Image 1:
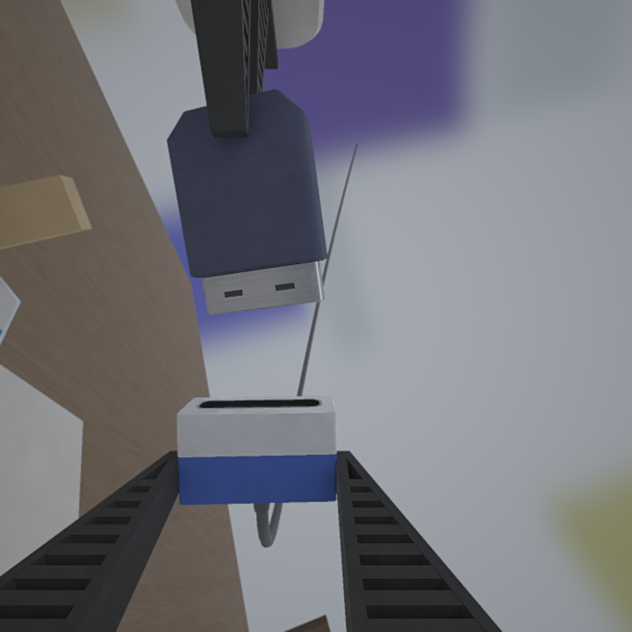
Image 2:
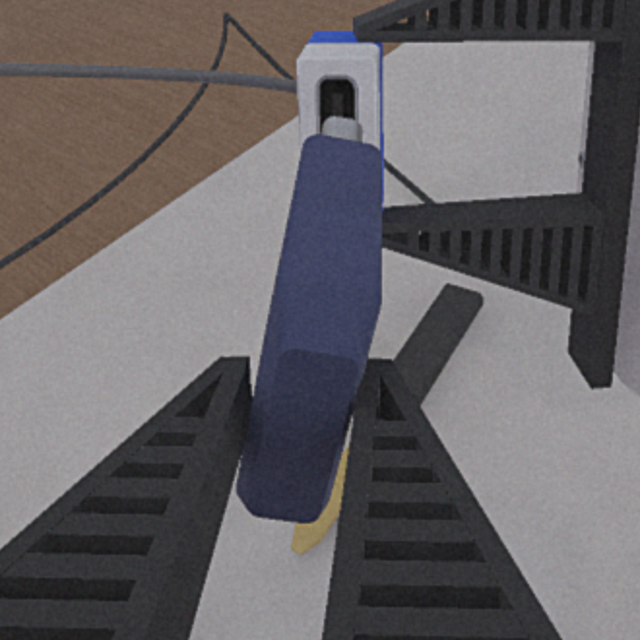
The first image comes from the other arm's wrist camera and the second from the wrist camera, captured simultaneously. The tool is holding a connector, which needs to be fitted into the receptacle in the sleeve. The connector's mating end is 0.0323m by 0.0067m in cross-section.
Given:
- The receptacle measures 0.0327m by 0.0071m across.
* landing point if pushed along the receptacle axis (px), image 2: (342, 146)
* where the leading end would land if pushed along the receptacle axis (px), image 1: (267, 404)
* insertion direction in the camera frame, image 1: [0.01, 1.00, 0.05]
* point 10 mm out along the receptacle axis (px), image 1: (259, 367)
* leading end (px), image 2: (326, 201)
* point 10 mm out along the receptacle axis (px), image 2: (332, 175)
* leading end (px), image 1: (265, 307)
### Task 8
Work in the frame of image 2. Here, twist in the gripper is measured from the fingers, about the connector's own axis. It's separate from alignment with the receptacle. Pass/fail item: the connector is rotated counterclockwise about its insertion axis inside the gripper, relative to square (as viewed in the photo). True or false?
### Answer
False
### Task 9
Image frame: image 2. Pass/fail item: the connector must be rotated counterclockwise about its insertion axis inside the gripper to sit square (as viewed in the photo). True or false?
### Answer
True
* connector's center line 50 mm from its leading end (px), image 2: (301, 430)
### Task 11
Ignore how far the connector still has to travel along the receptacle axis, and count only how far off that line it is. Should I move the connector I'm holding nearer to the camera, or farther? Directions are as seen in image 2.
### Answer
I should move it farther.
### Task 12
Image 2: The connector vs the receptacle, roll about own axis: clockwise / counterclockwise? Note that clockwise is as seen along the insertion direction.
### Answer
clockwise
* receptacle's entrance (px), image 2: (338, 156)
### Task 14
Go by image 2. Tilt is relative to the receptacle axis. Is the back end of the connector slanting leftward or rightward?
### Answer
It slants rightward.
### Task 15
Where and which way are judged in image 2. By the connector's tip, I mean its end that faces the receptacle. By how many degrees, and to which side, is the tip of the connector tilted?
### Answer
5° to the left
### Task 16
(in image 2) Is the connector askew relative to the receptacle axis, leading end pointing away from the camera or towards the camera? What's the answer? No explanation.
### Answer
towards
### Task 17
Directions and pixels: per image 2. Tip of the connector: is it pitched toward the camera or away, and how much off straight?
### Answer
Toward, 6°
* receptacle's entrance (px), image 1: (260, 403)
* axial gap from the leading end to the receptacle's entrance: 26.6 mm
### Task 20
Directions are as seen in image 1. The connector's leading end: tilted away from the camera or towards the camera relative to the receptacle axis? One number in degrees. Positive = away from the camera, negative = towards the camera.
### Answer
2
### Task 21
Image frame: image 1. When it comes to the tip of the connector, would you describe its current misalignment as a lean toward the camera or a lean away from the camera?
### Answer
Away
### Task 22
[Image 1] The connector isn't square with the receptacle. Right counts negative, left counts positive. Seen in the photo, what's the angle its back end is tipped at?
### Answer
8°
